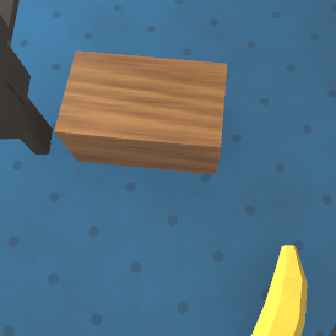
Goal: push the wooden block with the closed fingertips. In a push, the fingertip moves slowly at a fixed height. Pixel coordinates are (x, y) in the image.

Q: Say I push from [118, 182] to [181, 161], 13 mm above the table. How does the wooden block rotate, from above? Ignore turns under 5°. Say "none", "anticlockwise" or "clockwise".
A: anticlockwise
